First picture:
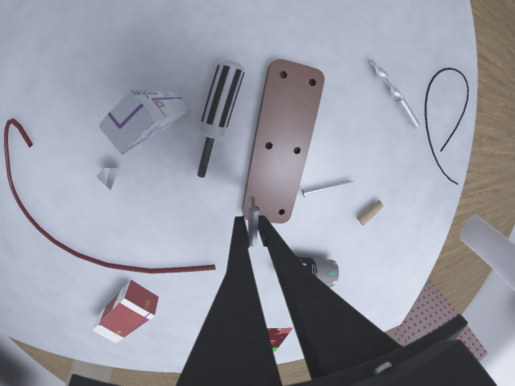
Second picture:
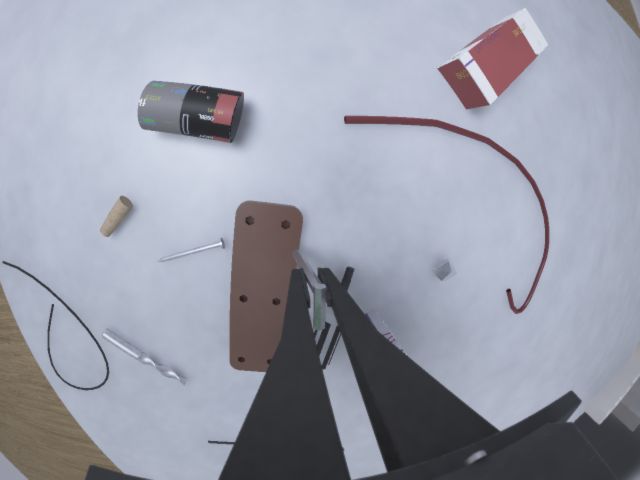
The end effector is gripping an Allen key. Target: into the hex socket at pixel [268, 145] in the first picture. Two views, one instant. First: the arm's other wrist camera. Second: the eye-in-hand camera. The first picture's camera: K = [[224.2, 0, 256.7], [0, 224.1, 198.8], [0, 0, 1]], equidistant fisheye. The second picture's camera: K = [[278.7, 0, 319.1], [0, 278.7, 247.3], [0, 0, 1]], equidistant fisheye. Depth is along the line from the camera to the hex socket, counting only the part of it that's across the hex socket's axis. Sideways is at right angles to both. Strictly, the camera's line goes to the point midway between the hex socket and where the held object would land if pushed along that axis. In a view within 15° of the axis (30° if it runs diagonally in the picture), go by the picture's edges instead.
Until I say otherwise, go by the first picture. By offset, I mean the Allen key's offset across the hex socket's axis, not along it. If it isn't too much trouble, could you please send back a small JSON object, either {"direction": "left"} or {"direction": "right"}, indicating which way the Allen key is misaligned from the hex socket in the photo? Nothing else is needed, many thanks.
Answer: {"direction": "left"}
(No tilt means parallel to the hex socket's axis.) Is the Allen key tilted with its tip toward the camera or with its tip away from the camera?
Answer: It's tilted 3° with its tip away from the camera.
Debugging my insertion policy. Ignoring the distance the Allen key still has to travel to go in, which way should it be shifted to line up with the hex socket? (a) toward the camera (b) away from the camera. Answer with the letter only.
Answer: a
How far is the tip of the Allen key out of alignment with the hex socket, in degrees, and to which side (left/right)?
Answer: 5 degrees, right
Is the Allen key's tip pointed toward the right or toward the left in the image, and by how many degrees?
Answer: Toward the right, 5°
